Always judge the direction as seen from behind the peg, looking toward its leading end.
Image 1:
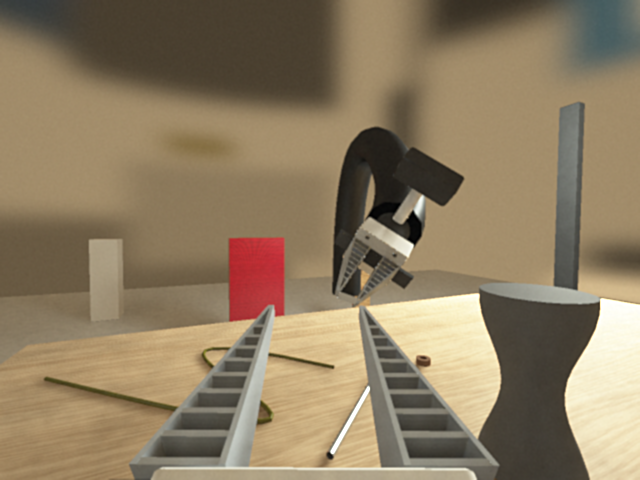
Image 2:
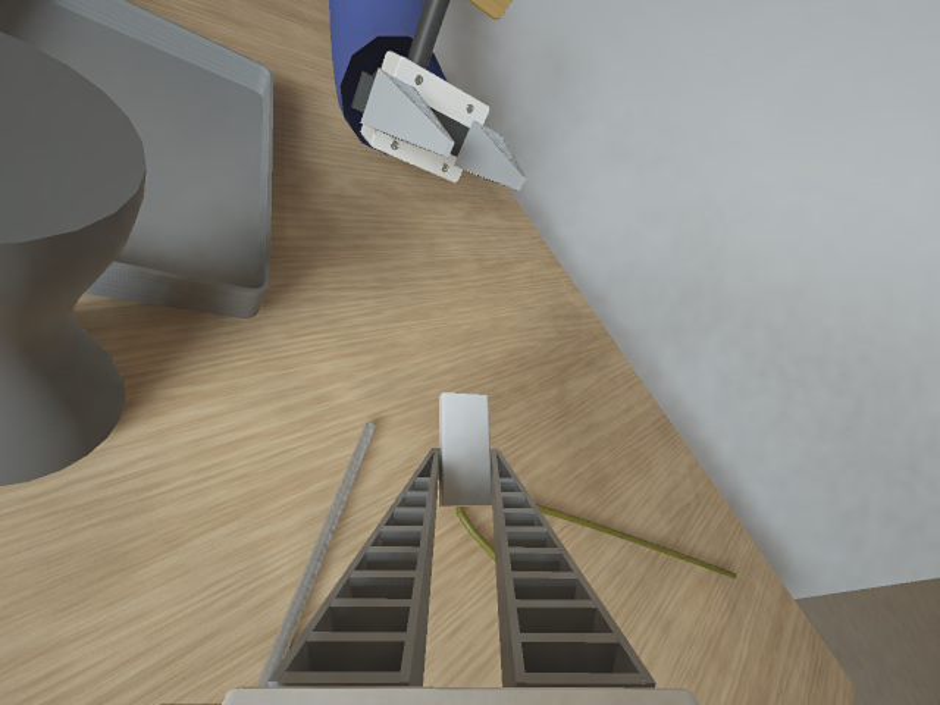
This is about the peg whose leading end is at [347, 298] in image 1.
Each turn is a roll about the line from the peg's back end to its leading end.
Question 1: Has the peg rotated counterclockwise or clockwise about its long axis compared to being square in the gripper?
Clockwise
